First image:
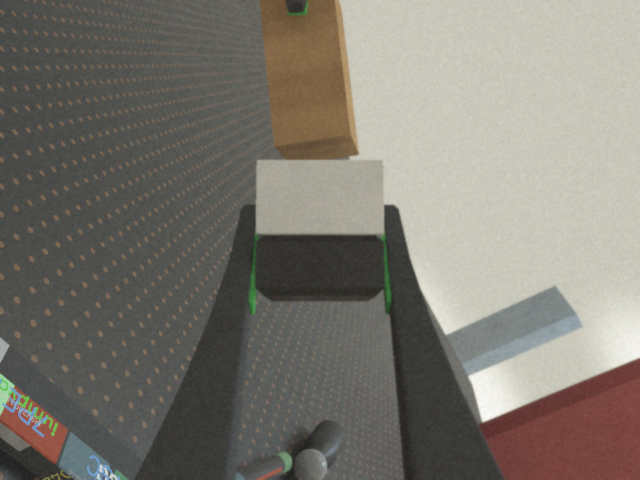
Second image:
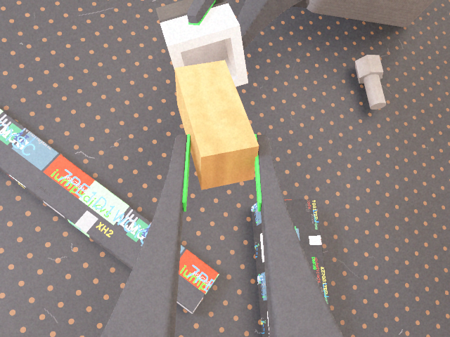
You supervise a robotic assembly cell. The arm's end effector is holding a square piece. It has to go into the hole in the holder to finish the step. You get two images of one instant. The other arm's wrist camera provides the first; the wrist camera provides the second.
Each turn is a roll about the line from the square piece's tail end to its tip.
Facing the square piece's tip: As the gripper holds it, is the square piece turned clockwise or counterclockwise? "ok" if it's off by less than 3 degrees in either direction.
ok
